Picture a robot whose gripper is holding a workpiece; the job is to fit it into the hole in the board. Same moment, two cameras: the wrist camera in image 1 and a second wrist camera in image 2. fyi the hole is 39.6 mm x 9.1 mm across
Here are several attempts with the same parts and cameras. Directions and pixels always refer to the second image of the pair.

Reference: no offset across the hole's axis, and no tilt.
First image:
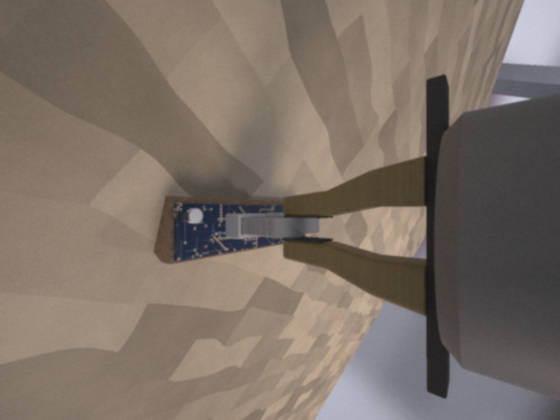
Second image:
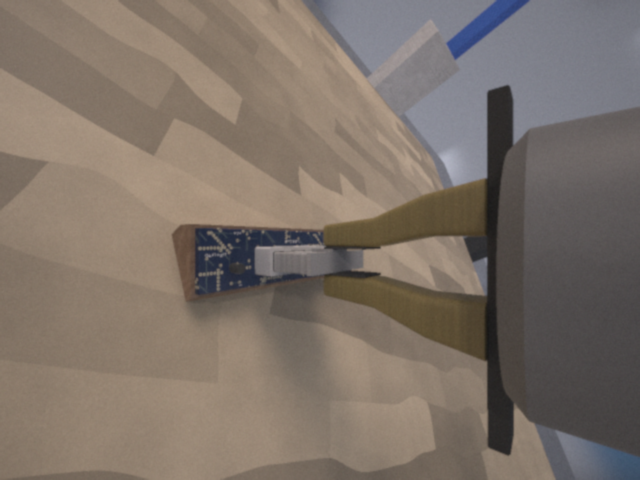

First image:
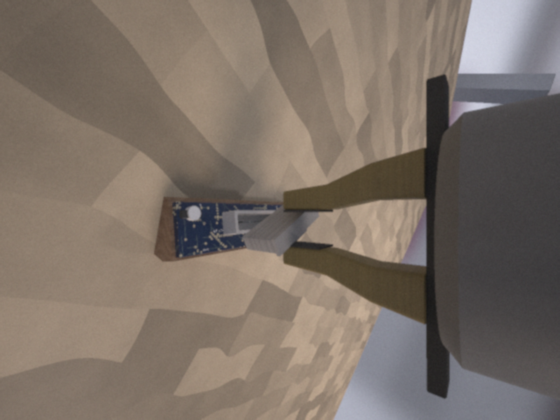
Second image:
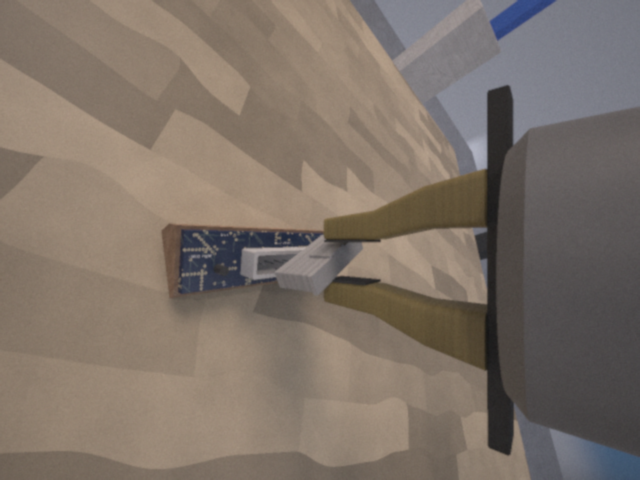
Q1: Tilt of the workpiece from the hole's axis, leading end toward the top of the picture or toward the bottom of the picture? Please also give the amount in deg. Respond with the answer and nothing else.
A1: 7.2° down

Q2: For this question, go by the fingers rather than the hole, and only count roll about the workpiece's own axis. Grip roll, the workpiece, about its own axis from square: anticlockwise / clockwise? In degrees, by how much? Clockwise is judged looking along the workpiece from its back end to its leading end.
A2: 26.3° anticlockwise

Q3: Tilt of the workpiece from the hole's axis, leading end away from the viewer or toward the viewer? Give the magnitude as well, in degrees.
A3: 1.4° toward

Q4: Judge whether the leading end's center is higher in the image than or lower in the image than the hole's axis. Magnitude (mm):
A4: 3.5 mm higher
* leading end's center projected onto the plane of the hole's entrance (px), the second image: (294, 257)

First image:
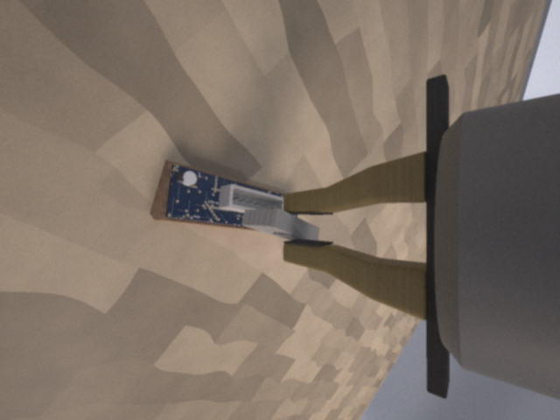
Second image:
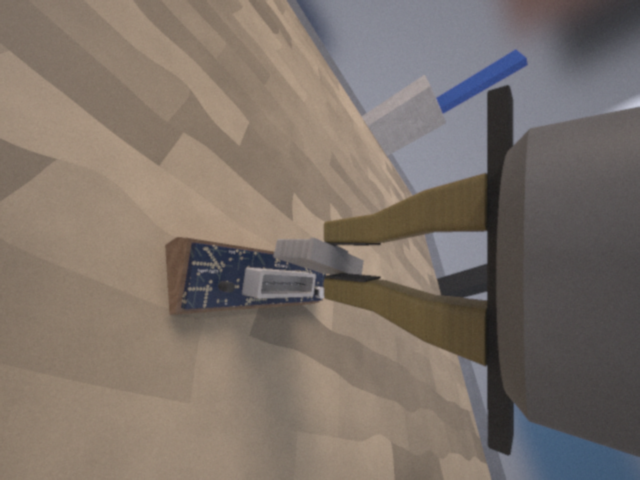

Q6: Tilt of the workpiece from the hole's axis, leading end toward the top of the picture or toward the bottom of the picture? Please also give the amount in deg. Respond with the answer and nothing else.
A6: 2.2° down

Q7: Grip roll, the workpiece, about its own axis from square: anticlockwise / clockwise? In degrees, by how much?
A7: 16.4° clockwise

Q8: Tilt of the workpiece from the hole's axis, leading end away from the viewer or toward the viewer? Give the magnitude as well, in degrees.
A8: 4.7° away

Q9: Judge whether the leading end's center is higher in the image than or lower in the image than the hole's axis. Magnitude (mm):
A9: 14.1 mm higher
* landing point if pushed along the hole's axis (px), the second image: (292, 256)

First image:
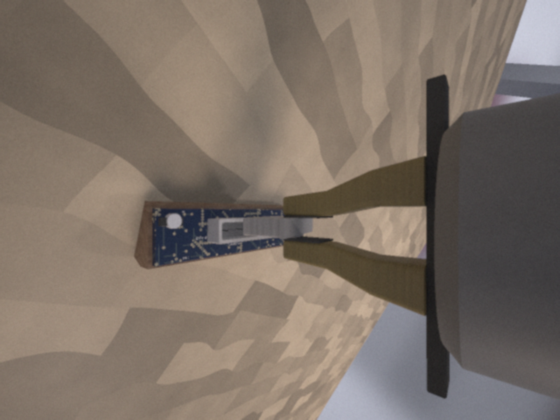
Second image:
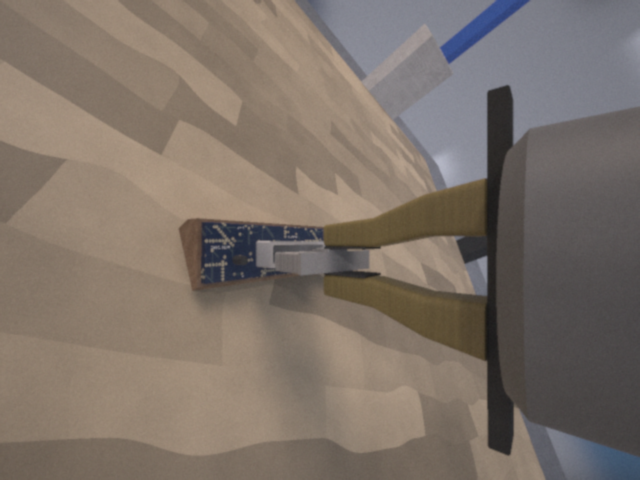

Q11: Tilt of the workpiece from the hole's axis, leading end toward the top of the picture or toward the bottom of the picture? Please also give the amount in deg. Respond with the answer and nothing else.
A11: 0.0°

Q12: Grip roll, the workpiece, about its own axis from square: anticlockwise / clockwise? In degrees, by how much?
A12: 0.1° anticlockwise

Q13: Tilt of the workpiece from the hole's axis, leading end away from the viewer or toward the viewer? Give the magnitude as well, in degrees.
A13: 14.0° away

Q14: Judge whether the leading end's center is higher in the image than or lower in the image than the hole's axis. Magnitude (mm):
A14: 3.2 mm lower
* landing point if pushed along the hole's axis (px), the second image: (297, 259)

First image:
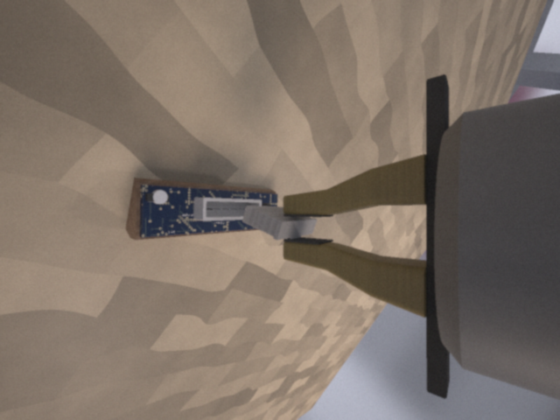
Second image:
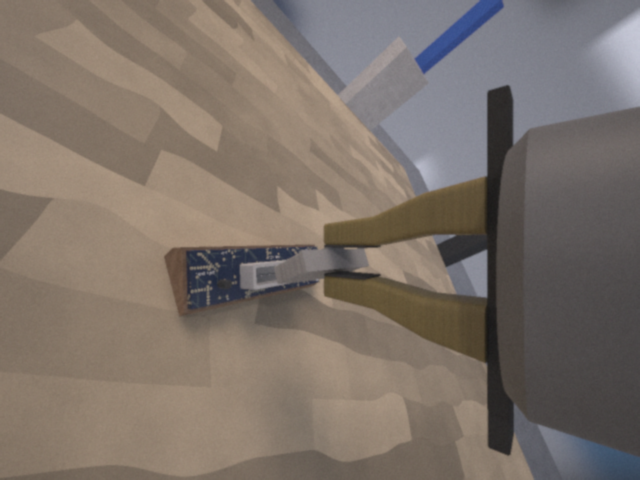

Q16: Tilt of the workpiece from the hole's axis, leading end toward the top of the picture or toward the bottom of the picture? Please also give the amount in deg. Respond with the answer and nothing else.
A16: 16.2° down

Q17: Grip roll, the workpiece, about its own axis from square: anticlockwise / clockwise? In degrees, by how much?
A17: 0.5° clockwise

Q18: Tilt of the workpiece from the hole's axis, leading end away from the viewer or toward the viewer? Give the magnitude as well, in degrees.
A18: 13.0° away

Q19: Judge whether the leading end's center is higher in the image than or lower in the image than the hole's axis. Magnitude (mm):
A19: 0.6 mm higher
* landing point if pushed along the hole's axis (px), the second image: (276, 271)
